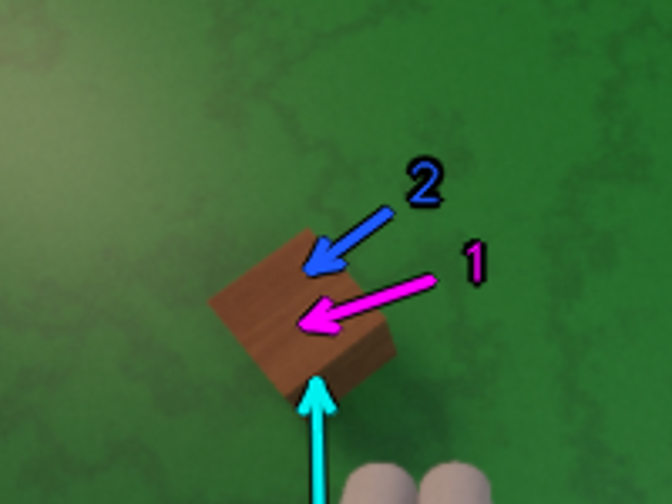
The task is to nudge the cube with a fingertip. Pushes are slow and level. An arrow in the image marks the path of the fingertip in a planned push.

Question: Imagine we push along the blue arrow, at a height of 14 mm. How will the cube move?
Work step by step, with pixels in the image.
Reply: The push goes from [387, 212] to [310, 269].
In the image, it goes mostly left.
The center of mass is at [308, 329].
The push's line passes above the center of mass.
Pushing left, above the center of mass, turns it counterclockwise.
Answer: It slides, and turns counterclockwise by about 25° (seen from above).
